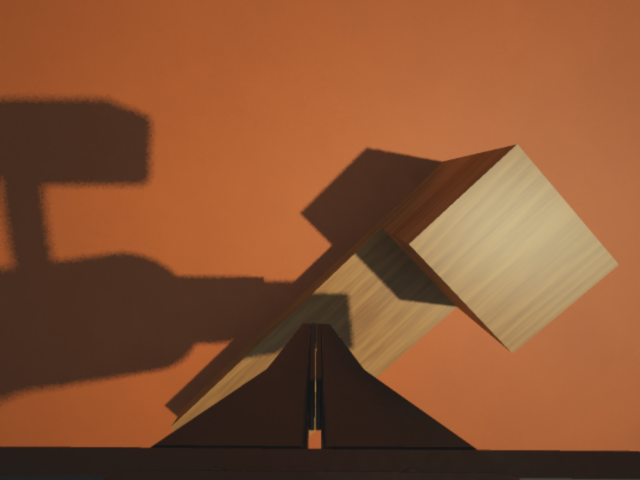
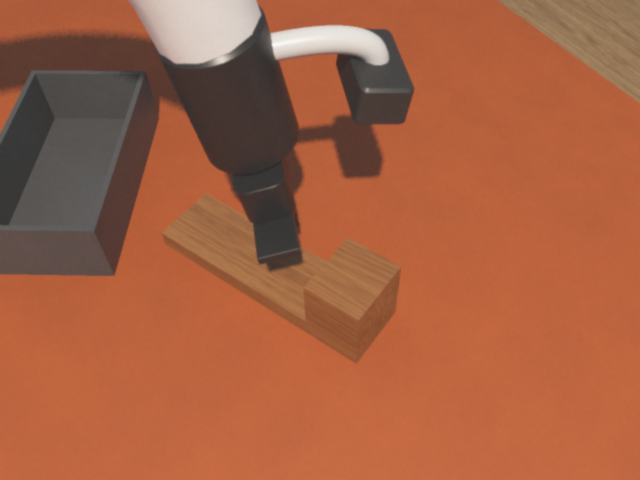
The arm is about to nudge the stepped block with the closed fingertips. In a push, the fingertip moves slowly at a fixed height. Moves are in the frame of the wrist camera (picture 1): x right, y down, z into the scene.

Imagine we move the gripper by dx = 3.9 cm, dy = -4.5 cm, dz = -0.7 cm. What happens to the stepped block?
It slides, and turns clockwise by about 10° (seen from above).
